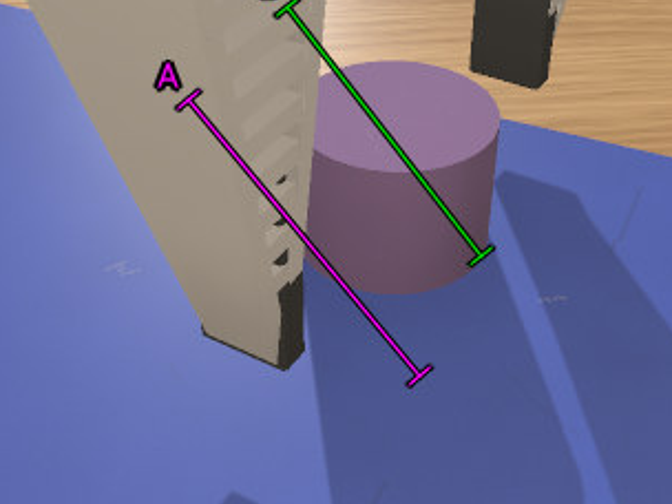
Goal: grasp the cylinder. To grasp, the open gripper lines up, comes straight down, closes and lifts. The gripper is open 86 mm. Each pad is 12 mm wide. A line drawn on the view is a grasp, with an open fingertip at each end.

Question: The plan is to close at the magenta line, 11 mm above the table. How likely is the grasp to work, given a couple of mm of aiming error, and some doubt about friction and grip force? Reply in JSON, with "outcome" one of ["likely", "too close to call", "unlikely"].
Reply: {"outcome": "unlikely"}
